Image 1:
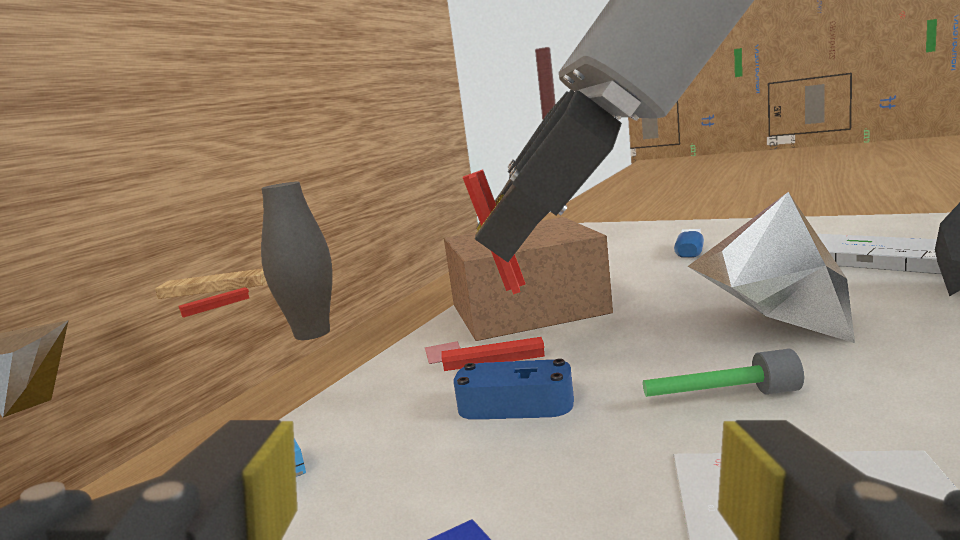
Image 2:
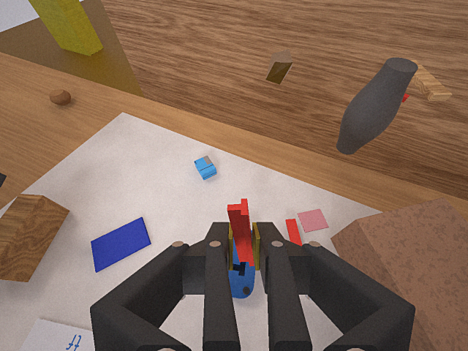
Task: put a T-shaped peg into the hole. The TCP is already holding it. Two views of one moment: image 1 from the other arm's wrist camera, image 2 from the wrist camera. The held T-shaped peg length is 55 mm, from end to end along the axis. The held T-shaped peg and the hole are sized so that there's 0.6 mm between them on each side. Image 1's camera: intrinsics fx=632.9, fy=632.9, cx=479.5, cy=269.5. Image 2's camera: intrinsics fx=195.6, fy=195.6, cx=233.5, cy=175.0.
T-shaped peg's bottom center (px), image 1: x=516, y=289
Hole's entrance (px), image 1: x=524, y=372
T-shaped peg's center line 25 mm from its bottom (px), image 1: x=497, y=239
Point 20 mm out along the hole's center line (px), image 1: x=519, y=331
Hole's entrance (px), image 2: x=238, y=267
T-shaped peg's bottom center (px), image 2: x=246, y=259
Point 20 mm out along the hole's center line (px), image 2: x=238, y=263
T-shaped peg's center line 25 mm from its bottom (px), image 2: x=243, y=239
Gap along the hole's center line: 3.8 cm
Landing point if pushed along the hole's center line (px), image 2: x=245, y=268
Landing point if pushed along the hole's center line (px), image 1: x=525, y=368
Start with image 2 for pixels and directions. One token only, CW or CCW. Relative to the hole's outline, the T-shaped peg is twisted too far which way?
CCW
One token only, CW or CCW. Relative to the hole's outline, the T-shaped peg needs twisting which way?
CW
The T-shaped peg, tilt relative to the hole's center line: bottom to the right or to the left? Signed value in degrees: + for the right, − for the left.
6
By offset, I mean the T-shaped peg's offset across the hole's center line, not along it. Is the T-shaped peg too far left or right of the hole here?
right
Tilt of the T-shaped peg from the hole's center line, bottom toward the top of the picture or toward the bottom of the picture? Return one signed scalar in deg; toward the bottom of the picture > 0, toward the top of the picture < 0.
13
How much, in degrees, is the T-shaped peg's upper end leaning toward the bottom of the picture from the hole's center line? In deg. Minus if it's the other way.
-13
